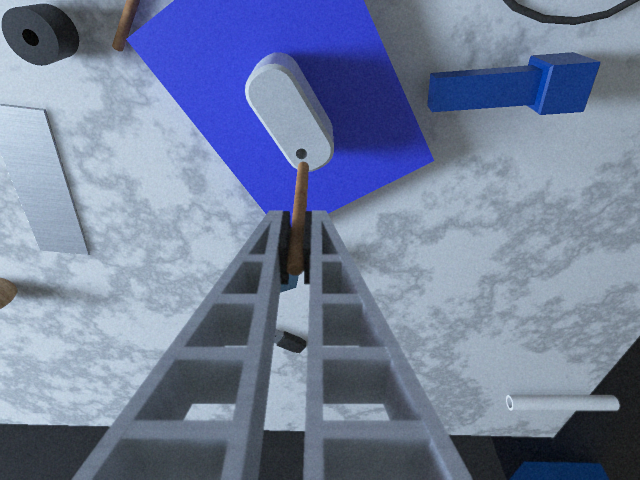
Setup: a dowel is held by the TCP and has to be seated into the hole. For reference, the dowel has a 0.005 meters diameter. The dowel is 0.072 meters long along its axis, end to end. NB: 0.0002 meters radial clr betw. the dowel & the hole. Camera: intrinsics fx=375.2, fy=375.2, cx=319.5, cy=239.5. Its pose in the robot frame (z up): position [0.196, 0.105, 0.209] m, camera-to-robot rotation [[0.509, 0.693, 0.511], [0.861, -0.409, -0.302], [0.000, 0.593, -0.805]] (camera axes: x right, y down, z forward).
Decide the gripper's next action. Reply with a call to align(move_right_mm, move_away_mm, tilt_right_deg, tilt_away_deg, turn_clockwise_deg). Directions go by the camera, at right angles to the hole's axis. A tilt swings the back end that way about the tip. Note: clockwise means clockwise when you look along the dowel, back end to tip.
align(-1.4, -1.2, 0, 0, 0)
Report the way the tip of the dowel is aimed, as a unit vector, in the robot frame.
[0.00, 0.00, -1.00]
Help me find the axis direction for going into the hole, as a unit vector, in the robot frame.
[0.00, 0.00, -1.00]
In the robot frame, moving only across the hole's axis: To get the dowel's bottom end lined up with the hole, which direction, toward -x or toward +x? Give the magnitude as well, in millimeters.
-x, 1.8 mm
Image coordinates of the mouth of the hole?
[301, 153]
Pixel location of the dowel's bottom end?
[303, 166]
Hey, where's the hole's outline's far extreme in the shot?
[301, 159]
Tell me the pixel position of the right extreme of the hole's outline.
[307, 154]
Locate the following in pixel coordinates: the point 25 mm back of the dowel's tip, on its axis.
[301, 193]
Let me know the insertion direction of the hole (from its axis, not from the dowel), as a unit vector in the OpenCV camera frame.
[0.00, -0.59, 0.80]
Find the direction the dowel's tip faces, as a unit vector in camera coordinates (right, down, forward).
[0.00, -0.59, 0.80]
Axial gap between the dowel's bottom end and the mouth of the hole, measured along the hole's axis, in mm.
10.6 mm
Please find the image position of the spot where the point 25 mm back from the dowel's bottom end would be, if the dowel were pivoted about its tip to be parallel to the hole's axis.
[301, 193]
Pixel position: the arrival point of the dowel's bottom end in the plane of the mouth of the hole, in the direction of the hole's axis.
[304, 156]
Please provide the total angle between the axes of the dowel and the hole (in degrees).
0°
